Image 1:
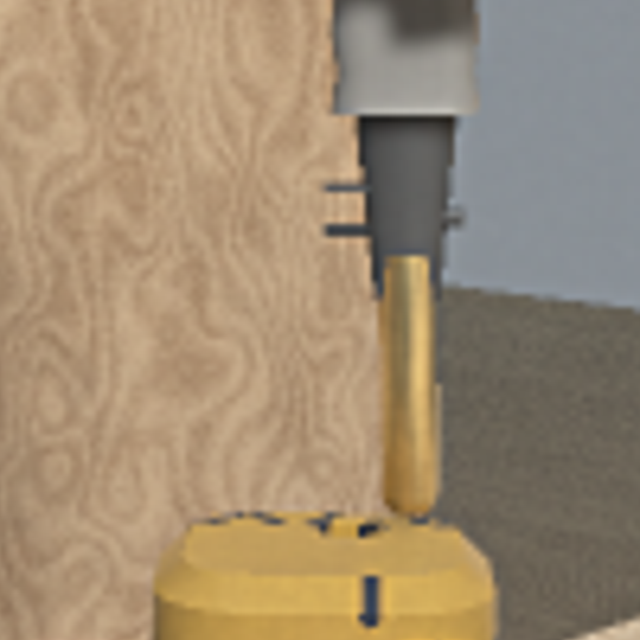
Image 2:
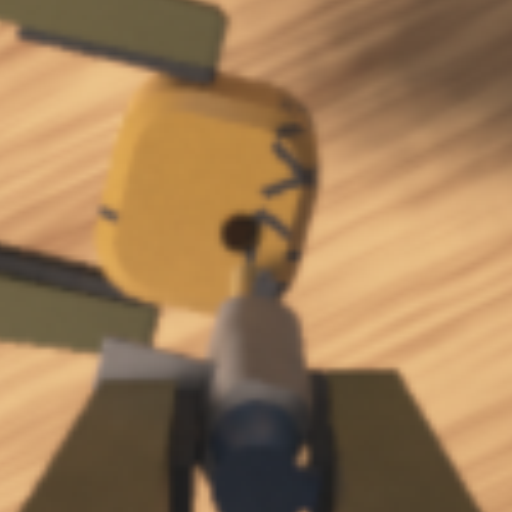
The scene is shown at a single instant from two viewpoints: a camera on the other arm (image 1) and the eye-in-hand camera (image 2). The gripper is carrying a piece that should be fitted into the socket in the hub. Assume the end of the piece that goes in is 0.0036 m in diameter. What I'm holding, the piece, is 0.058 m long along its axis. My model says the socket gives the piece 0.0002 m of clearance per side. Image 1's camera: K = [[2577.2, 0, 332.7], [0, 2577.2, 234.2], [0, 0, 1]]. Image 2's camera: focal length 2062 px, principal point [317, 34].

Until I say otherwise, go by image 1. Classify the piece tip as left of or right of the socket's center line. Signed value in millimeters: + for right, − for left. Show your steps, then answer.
Leading end at [409, 511], socket at [348, 529]
Gap along the axis ≈ 0.9 mm
Pushed straight in, it lands at [409, 524]
Its miss has a component of 60.2 px right
Scale that way ≈ 15.77 px/mm
Offset = 60.2 / 15.77 = 3.8 mm
Answer: 3.8

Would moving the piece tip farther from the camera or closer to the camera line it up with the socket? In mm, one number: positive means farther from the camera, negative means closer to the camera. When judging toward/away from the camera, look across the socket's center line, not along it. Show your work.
Image 1: leading end at [409, 511], socket at [348, 529]
Image 2: leading end at [247, 278], socket at [242, 233]
Let g be the gap along the axis, d the offset away from image 1's camera, and s the offset to the right in image 1
s ≈ 3.8 mm
In image 1 it looks 1.2 mm out along the axis: 0.97 g + 0.23 d = 1.2
In image 2 it looks 0.7 mm across the axis (right is positive): 0.98 d - 0.21 s = 0.7
Solving: g = 0.9 mm, d = 1.5 mm
Answer: -1.5

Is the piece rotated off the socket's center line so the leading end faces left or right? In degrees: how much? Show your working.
Leading end at [409, 511]
30 mm back along its center line: [405, 38]
If it were straight, that would be at [417, 38]
The difference has a component of 12.2 px left
At about 16.05 px/mm, that's 12.2 / 16.05 = 0.8 mm
Its rear end leans asin(0.8 / 30) = 2° that way, so its leading end points right
Answer: Right, 2°
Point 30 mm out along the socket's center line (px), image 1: [355, 53]
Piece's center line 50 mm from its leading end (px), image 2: [256, 449]
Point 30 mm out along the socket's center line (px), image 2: [238, 323]
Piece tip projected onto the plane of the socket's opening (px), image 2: [247, 276]

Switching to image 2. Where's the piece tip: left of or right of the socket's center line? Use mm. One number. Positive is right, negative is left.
0.5
